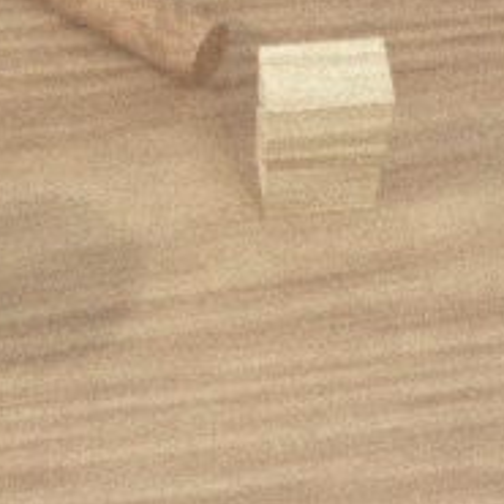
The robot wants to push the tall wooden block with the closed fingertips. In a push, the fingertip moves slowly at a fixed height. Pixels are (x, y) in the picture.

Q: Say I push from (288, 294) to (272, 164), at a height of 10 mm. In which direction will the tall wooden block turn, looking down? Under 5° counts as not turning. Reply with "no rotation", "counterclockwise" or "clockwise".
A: clockwise
